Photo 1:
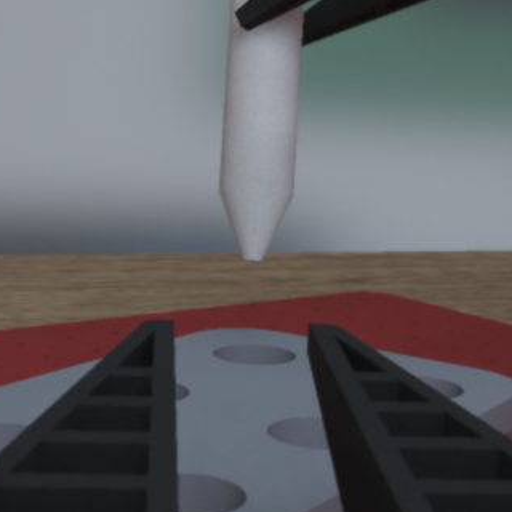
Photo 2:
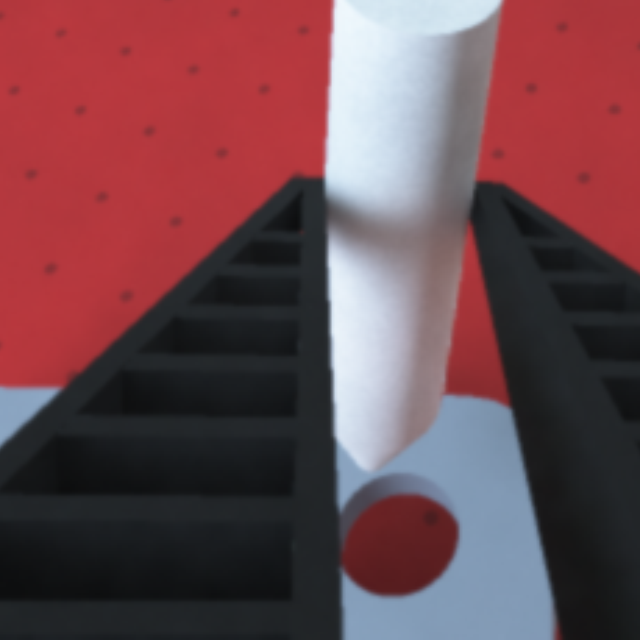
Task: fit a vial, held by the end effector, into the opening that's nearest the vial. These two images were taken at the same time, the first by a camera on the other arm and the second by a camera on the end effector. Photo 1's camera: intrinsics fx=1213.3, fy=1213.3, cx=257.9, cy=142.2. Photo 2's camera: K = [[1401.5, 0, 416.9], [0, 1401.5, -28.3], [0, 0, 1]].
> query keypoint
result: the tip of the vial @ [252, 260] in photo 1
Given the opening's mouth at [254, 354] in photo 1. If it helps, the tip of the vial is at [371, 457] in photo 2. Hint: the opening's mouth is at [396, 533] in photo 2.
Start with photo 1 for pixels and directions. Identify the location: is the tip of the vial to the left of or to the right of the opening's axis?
left

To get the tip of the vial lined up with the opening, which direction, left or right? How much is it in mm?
1.6 mm right

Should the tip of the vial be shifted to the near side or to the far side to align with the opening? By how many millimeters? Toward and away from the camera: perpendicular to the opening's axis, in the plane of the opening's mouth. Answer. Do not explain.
0.3 mm to the near side

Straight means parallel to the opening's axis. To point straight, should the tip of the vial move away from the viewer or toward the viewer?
away

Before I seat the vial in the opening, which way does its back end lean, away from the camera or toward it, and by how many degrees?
Away from the camera, by 13 degrees.

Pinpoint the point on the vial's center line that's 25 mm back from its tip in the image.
[258, 161]

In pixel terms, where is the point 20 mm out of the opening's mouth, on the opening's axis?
[258, 274]

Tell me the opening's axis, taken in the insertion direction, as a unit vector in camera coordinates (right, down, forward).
[-0.04, 1.00, 0.07]

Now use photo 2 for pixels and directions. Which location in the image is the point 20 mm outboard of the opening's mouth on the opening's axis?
[377, 477]

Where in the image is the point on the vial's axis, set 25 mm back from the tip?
[381, 359]

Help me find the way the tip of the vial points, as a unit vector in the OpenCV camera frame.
[-0.08, 0.78, 0.62]

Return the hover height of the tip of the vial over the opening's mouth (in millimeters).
23.4

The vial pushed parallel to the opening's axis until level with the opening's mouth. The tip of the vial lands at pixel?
[393, 524]

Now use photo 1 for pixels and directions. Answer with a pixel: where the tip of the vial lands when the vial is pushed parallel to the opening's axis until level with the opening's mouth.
[248, 354]
